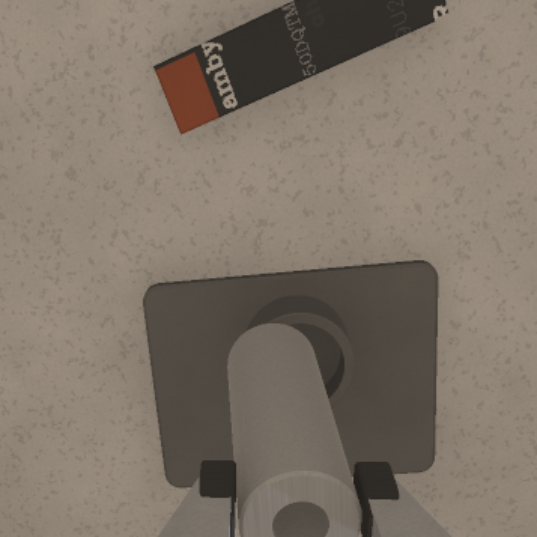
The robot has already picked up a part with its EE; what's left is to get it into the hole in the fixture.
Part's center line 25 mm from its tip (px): (278, 403)
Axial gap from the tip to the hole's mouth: 1.3 mm
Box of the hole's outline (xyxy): [253, 323, 344, 409]
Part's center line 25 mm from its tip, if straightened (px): (273, 396)
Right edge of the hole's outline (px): (344, 361)

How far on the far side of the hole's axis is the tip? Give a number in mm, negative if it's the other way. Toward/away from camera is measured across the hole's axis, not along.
-2.3

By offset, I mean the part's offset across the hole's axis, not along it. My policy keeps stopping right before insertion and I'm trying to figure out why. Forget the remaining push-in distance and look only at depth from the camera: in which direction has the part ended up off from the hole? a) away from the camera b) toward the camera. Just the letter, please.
b
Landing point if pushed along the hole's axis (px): (271, 363)

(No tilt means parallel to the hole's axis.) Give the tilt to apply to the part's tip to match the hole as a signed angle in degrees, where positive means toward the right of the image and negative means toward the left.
+2.2°

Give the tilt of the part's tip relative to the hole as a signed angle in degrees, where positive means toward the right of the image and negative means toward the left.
-2.2°
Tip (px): (271, 364)
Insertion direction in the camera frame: [0.06, -0.43, 0.90]
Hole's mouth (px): (299, 367)
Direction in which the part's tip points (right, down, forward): [0.01, -0.50, 0.87]

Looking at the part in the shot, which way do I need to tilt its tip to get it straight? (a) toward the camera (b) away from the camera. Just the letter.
b

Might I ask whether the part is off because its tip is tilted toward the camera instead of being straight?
Yes
